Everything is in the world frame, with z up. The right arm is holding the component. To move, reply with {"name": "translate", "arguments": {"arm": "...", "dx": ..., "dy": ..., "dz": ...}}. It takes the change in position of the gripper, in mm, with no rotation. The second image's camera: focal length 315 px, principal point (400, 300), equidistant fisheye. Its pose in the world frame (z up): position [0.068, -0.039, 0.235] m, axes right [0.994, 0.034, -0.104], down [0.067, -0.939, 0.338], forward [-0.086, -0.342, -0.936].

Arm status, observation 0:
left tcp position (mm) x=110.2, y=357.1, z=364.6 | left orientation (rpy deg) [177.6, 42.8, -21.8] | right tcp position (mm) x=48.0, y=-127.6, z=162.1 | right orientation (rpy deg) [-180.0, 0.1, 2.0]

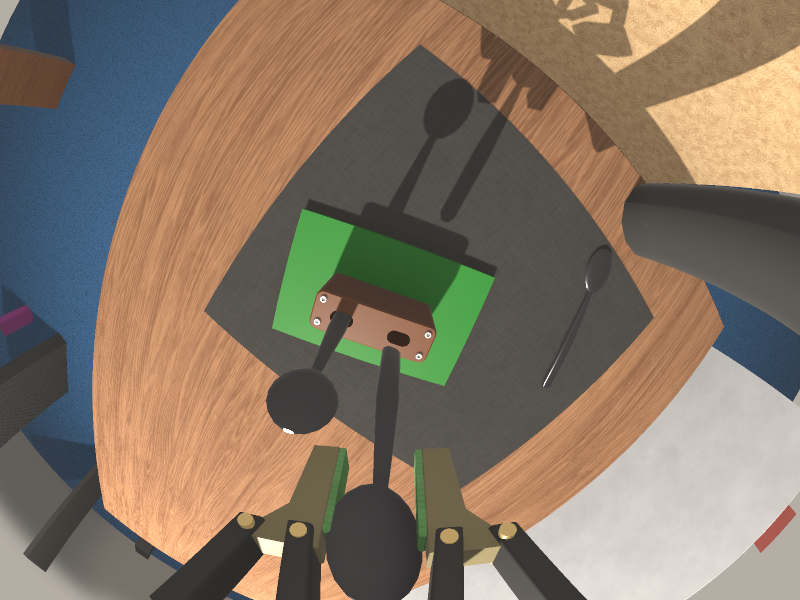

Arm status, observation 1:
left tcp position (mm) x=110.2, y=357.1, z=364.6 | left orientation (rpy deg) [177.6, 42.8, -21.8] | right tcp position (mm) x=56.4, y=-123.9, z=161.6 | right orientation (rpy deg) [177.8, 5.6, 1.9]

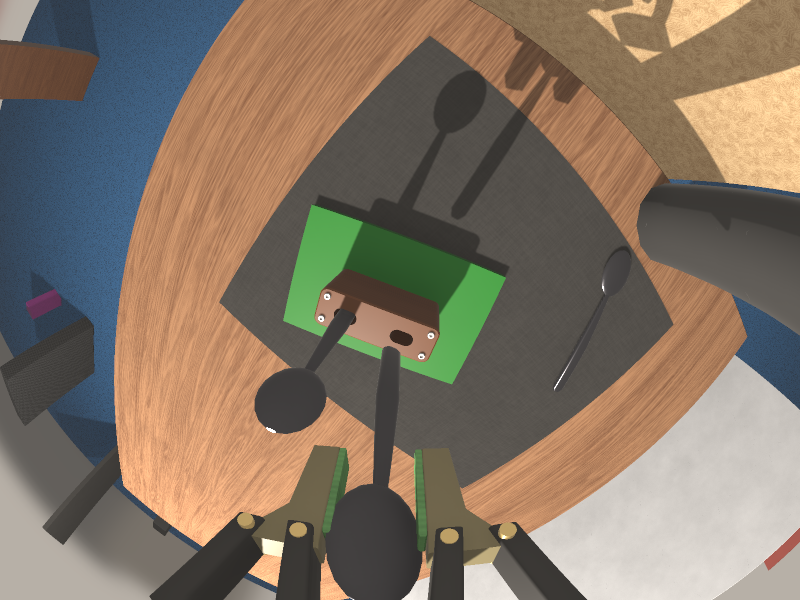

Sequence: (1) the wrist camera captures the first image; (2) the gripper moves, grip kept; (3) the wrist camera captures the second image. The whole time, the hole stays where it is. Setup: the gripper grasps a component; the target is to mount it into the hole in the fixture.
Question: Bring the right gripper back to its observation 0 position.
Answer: {"name": "translate", "arguments": {"arm": "right", "dx": -8.4, "dy": -3.7, "dz": 0.5}}

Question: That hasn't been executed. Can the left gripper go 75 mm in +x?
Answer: {"name": "translate", "arguments": {"arm": "left", "dx": 75.0, "dy": 0.0, "dz": 0.0}}
